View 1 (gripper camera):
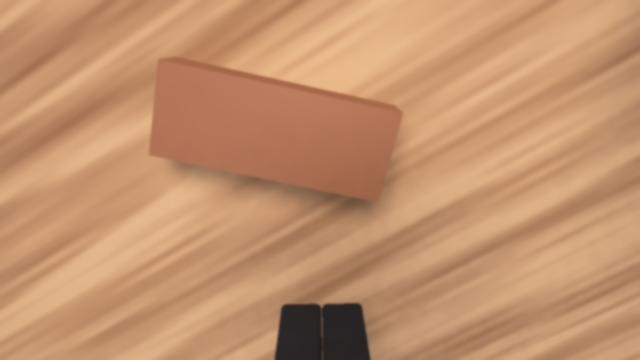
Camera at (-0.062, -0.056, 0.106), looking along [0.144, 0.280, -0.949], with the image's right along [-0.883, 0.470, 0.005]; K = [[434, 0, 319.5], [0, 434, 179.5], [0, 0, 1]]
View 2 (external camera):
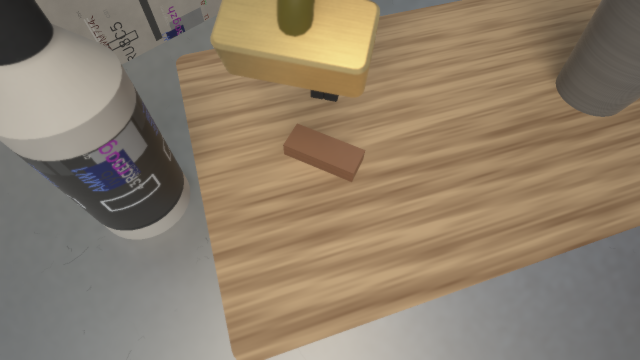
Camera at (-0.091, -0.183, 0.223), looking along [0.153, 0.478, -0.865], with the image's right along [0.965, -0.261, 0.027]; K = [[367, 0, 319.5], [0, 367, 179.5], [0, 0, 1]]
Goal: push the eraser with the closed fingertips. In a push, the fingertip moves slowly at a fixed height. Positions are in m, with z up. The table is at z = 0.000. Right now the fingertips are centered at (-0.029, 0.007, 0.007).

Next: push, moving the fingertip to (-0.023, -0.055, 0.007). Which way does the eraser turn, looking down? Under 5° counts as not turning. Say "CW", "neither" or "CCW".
CW
